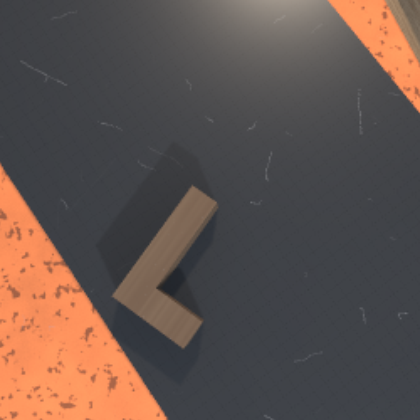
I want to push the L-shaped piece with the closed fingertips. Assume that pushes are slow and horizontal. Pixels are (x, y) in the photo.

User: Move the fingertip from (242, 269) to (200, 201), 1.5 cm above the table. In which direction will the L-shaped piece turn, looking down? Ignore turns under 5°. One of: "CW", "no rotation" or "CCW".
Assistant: CCW
